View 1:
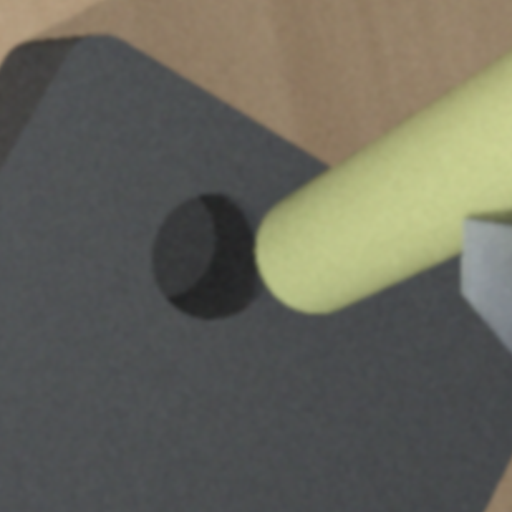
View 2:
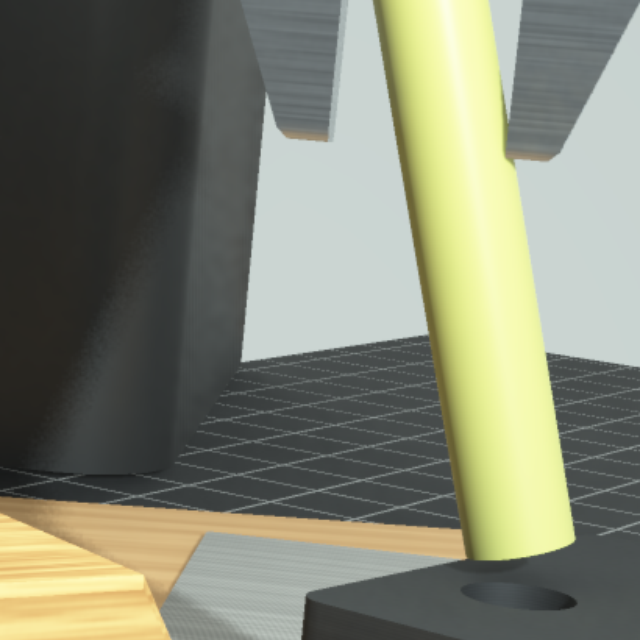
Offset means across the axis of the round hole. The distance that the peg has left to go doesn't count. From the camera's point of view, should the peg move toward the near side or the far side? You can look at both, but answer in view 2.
Toward the near side.
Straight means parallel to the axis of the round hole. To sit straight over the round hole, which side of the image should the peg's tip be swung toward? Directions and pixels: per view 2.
Left
